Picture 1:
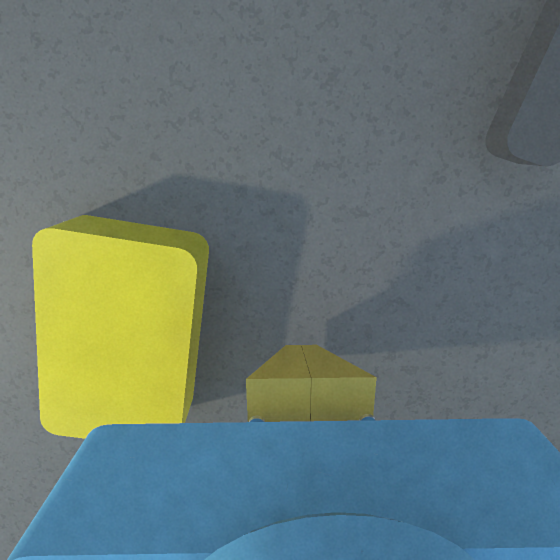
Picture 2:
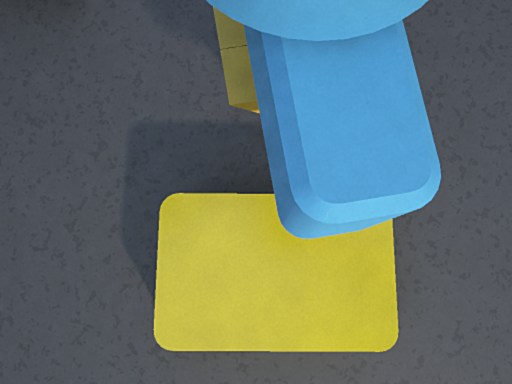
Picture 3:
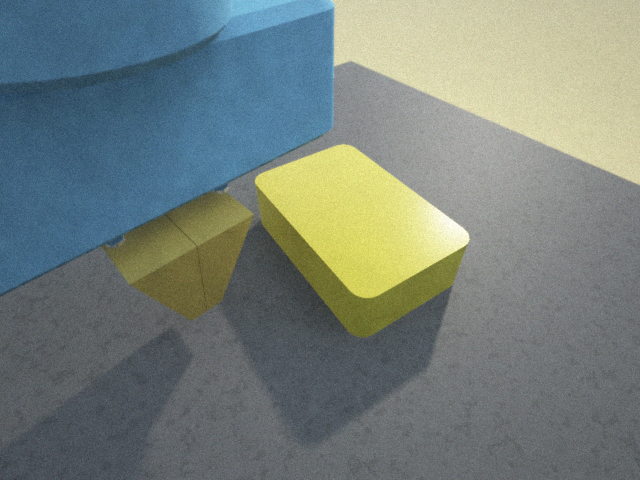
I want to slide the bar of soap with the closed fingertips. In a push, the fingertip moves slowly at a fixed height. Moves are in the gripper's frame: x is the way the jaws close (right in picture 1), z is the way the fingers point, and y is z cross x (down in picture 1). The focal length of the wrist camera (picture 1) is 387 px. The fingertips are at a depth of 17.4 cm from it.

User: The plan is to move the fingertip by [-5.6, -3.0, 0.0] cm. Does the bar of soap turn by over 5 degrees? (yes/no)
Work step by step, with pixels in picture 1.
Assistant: The push goes from [300, 361] to [168, 301].
In picture 1, it goes mostly left.
The center of mass is at [125, 334].
The push's line passes above the center of mass.
Pushing left, above the center of mass, turns it counterclockwise.
Answer: yes

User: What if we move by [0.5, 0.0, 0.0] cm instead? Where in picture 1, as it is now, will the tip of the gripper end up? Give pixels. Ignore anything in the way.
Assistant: [313, 361]
